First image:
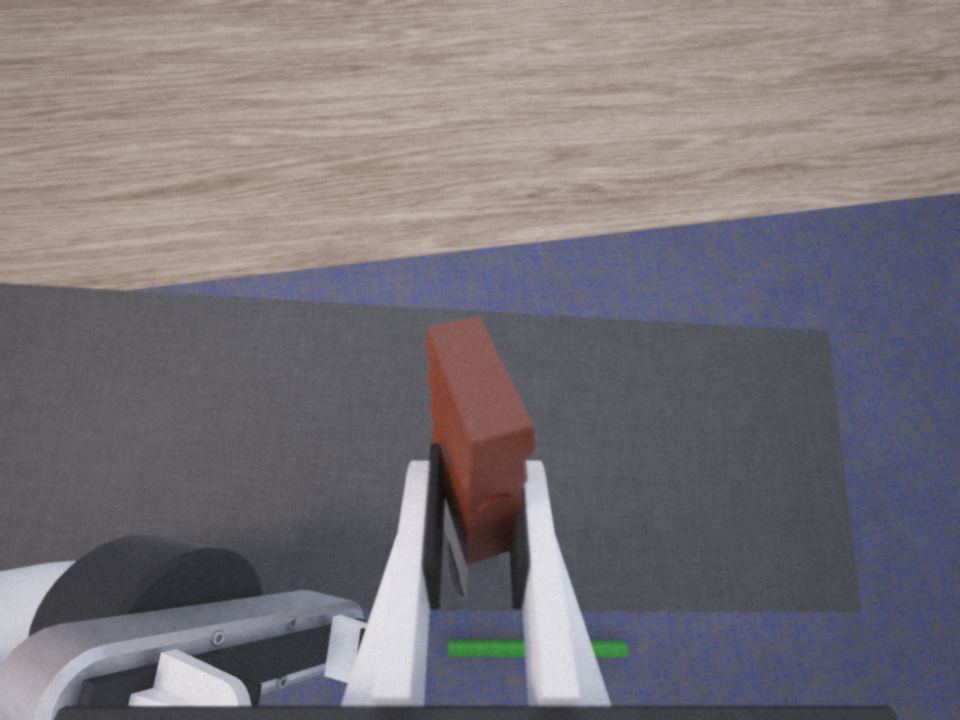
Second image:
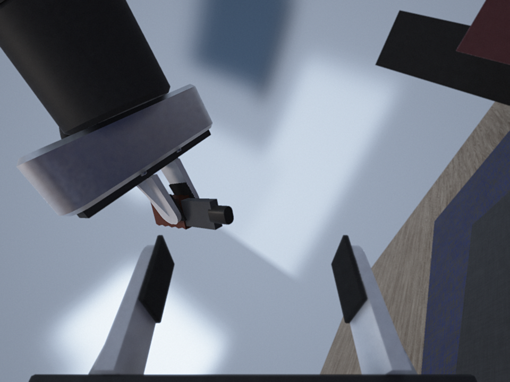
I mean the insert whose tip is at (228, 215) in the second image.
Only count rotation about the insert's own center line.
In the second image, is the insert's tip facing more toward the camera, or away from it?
toward
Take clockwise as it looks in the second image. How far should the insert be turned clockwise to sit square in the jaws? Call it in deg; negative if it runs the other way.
-18
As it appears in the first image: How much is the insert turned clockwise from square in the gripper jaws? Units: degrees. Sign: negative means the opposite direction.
-18
